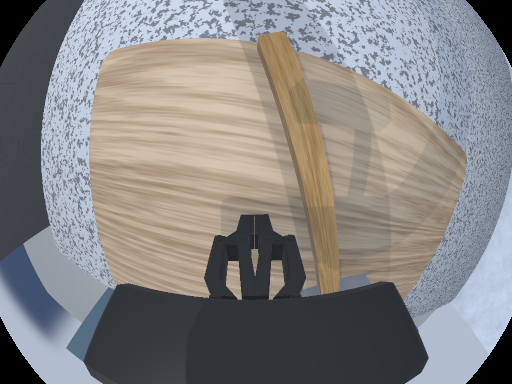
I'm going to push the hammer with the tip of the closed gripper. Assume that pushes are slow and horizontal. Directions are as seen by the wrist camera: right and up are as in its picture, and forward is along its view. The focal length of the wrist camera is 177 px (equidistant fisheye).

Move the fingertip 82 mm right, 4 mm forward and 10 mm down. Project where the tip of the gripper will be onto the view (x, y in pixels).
[346, 229]

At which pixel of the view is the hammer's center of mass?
[326, 286]

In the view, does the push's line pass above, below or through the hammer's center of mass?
Above it

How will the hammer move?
It slides, and turns clockwise by about 30° (seen from above).

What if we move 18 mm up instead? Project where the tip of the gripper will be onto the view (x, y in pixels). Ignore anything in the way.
[254, 199]
